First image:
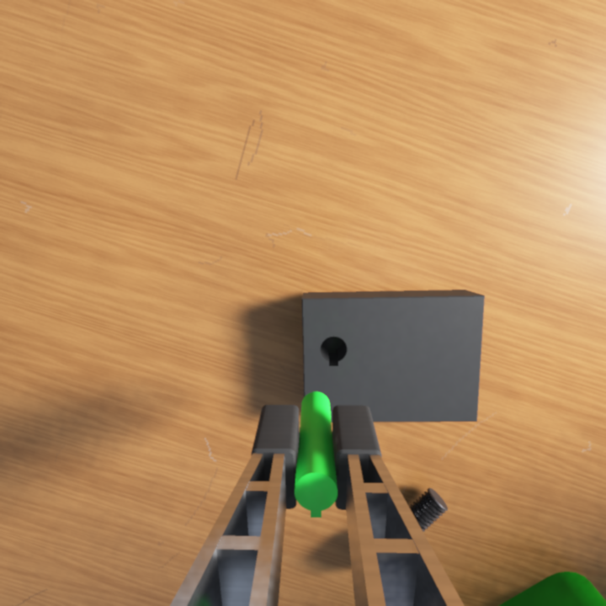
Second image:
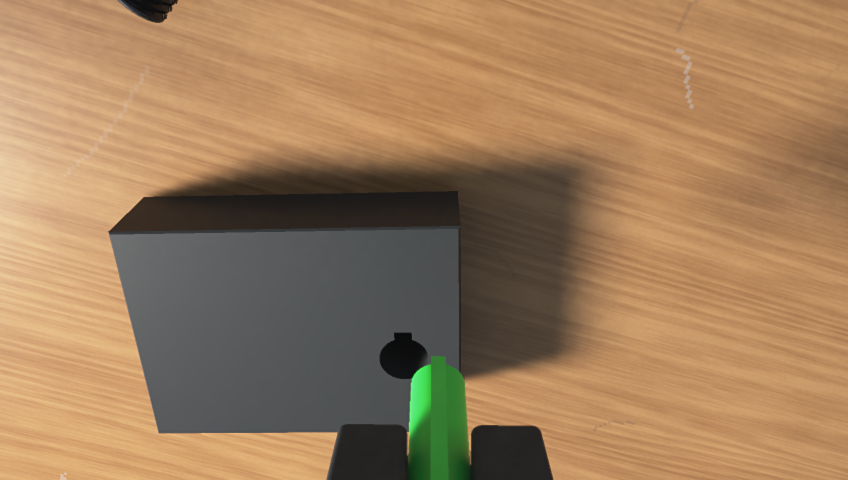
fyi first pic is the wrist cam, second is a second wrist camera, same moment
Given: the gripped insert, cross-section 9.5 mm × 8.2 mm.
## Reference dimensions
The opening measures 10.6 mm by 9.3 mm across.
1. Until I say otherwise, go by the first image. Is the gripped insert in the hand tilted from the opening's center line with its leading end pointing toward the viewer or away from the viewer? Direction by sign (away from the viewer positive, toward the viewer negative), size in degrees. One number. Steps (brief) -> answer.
Leading end at [315, 404]
30 mm back along its center line: [315, 468]
If it were straight, that would be at [315, 468]
The difference has a component of 0.0 px toward the viewer
At about 4.34 px/mm, that's 0.0 / 4.34 = 0.0 mm
Its back end leans asin(0.0 / 30) = 0° that way
Answer: 0
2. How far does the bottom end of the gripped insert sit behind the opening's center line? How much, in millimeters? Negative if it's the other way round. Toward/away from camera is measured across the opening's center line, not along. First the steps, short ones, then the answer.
The first image: leading end at [315, 404], opening at [333, 349]
The second image: leading end at [438, 385], opening at [404, 359]
Let g be the gap along the axis, d the offset away from the first image's camera, and s the offset to the right in the first image
s ≈ -7.2 mm
In the first image it looks 15.0 mm out along the axis: 0.29 g + 0.95 d + 0.09 s = 15.0
In the second image it looks 3.6 mm out along the axis: 0.59 g - 0.8 d + 0.13 s = 3.6
Solving: g = 21.2 mm, d = 10.0 mm
Answer: 10.0
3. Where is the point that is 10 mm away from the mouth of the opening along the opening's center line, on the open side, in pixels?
[335, 358]
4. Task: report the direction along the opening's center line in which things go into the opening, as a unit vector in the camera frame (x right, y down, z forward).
[0.03, -0.16, 0.99]
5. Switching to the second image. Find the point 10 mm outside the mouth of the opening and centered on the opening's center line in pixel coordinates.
[401, 393]
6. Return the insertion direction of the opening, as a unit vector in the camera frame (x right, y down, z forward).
[0.03, -0.43, 0.90]
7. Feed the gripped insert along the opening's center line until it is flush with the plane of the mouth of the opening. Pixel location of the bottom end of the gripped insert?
[437, 311]
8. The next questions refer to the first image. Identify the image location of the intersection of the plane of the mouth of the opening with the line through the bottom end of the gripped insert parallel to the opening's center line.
[315, 378]
